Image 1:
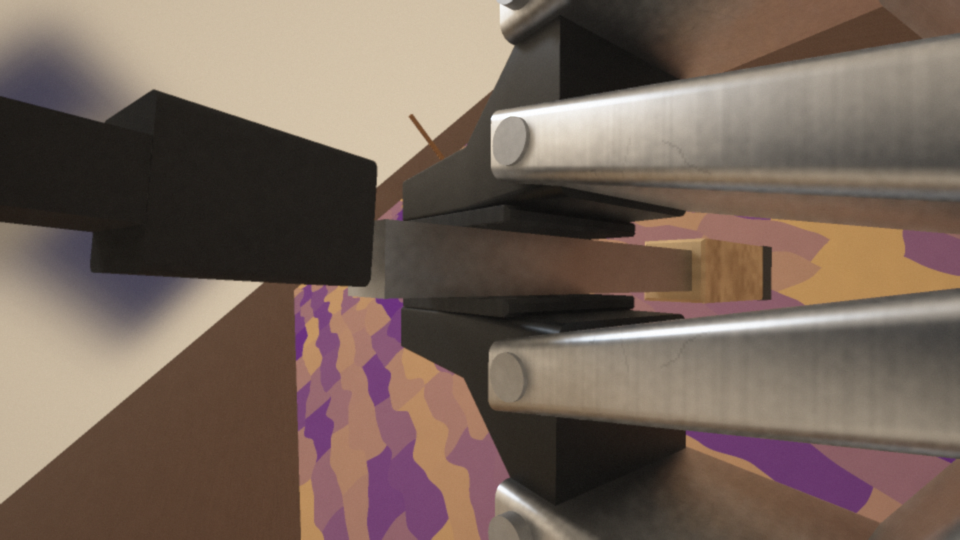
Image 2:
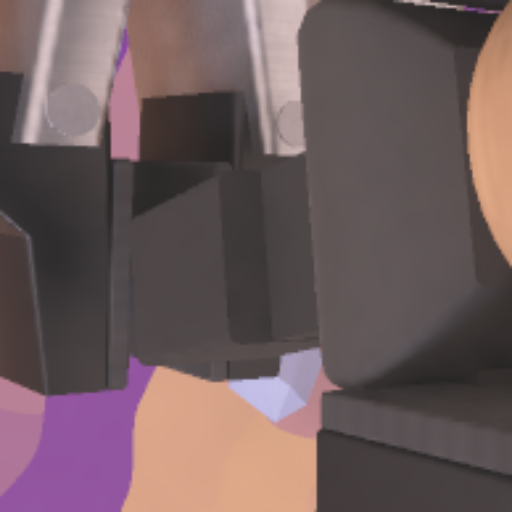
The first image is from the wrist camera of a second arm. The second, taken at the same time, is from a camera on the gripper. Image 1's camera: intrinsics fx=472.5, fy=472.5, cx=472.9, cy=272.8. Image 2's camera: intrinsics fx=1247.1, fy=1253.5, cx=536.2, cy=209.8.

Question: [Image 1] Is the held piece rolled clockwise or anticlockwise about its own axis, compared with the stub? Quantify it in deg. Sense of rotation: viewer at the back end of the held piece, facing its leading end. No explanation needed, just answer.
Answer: 0°

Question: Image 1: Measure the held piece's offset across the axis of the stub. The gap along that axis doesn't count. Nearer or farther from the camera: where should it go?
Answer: nearer

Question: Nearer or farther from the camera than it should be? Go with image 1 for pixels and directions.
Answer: farther

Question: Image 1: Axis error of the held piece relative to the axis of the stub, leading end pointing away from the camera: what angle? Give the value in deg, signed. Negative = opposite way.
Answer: +10

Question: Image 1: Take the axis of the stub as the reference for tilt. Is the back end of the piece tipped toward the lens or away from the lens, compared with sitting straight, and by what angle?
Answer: Toward the lens, 10°

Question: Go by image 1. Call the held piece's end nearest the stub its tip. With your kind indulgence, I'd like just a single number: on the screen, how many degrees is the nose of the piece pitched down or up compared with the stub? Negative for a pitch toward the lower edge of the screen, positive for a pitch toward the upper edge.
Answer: -4°

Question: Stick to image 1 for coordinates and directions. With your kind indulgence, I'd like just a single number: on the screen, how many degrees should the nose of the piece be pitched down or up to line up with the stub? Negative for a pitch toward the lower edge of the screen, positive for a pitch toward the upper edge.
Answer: +4°

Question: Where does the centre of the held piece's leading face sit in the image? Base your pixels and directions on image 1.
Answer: (337, 226)

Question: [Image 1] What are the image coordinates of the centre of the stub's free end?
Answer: (365, 259)

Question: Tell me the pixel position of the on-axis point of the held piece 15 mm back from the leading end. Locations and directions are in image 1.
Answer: (174, 198)

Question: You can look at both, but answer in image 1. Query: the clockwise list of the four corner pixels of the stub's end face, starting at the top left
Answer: (348, 224), (385, 218), (384, 298), (347, 295)

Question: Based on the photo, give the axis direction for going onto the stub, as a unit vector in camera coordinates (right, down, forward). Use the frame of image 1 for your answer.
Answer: [0.75, 0.01, 0.66]

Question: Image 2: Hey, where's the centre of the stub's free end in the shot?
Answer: (225, 278)

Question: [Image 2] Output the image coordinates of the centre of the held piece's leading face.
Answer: (204, 289)

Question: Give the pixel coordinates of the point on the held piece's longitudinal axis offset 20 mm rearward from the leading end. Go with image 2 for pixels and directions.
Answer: (313, 251)

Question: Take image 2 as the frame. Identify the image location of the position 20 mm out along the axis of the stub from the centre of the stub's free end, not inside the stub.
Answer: (348, 288)

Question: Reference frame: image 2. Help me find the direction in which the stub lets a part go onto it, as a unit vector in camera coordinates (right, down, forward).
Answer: [-0.65, 0.00, 0.76]

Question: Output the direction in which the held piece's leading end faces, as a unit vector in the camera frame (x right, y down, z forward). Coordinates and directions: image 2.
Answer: [-0.59, 0.18, 0.78]

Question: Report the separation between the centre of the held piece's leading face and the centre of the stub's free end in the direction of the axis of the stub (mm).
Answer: 3 mm

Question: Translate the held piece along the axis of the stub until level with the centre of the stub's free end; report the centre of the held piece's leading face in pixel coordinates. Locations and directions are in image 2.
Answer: (189, 287)

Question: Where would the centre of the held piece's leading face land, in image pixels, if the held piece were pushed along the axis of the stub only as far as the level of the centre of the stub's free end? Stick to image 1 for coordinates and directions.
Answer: (362, 228)
